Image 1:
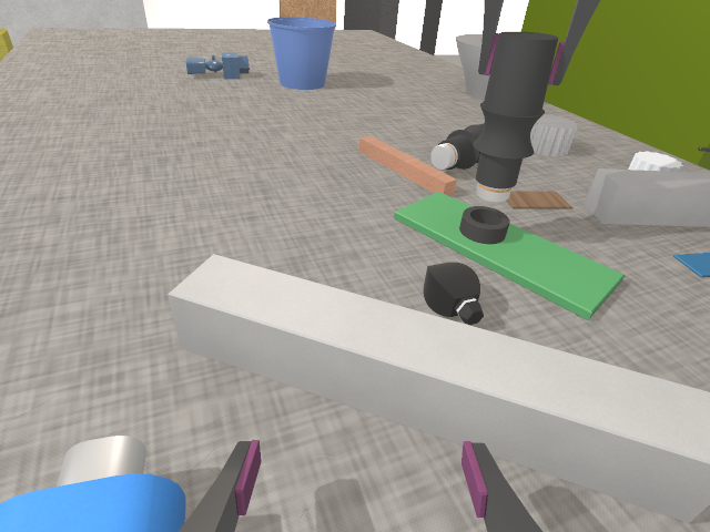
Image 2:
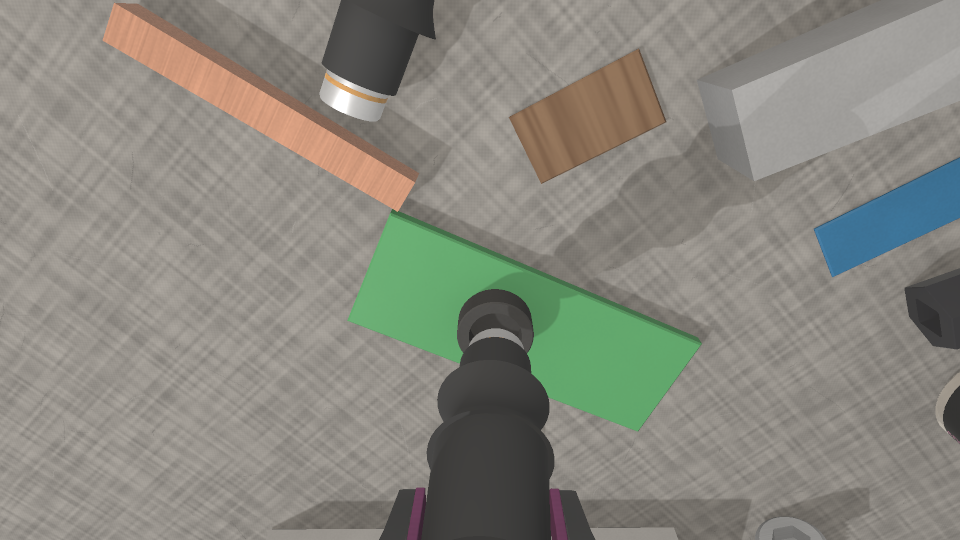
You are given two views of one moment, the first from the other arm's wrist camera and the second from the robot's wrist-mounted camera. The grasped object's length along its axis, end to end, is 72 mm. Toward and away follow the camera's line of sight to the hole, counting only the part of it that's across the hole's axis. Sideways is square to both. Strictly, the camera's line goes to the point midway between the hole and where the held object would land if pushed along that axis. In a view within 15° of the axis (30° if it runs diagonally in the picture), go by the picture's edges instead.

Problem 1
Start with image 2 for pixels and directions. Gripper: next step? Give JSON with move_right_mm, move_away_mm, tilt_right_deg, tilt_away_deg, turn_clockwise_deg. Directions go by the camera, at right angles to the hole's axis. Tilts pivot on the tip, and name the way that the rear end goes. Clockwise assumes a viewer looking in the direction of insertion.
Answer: {"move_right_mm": -0.1, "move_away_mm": 2.1, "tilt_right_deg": 2, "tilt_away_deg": 0, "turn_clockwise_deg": 0}
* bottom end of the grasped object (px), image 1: (492, 194)
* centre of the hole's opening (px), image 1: (486, 216)
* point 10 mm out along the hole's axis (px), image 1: (491, 199)
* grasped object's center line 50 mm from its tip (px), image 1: (515, 91)
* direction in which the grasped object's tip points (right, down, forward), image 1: [-0.02, 0.82, 0.58]
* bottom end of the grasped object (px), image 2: (496, 351)
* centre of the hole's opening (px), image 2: (495, 336)
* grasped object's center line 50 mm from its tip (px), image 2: (489, 484)
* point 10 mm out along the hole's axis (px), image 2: (495, 354)
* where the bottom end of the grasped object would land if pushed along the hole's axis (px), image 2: (495, 330)
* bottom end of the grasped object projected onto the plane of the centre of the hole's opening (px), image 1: (487, 215)
